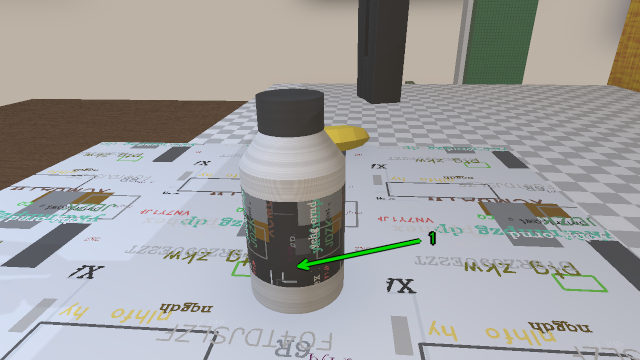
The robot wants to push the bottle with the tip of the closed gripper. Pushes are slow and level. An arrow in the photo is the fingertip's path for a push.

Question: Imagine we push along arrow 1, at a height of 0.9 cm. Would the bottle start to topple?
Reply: No

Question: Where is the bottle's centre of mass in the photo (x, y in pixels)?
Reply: (294, 210)
